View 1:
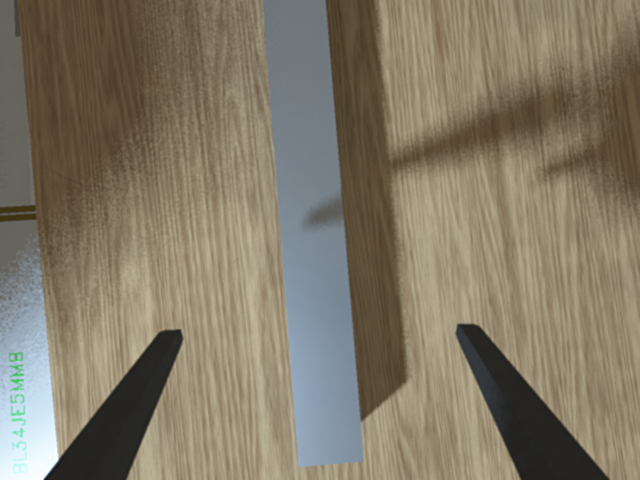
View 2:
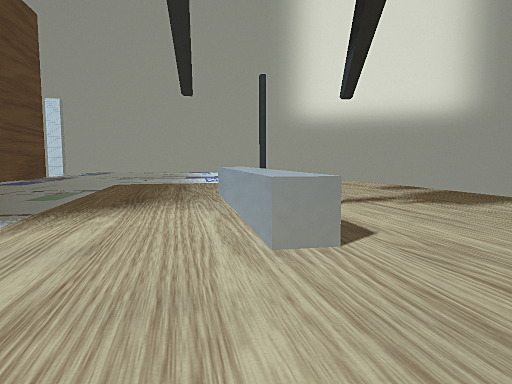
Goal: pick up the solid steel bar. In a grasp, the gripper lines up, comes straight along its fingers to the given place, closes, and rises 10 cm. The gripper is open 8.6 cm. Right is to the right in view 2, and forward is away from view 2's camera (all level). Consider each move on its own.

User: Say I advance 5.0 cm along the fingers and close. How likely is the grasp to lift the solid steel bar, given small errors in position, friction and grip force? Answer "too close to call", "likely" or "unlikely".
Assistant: unlikely

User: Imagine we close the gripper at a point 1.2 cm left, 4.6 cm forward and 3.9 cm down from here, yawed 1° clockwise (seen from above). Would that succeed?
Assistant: No

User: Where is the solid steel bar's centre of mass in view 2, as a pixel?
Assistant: (251, 188)
